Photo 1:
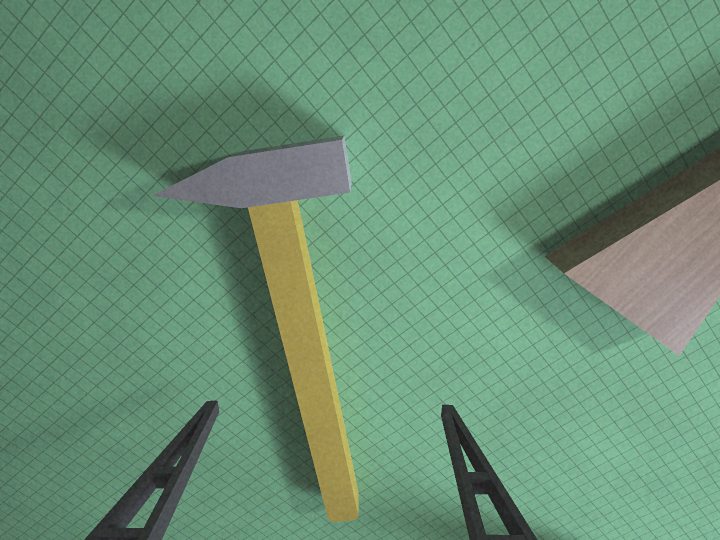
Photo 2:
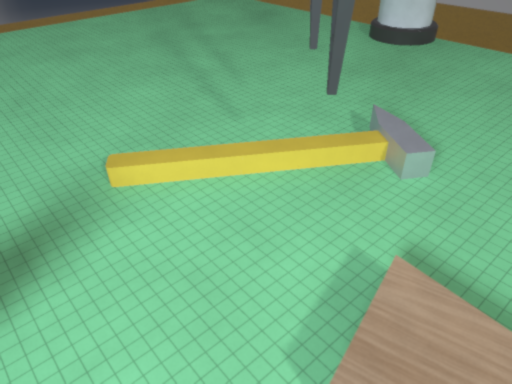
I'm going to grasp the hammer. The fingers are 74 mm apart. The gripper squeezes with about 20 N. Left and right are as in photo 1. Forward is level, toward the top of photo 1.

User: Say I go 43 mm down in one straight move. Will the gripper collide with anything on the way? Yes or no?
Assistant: No
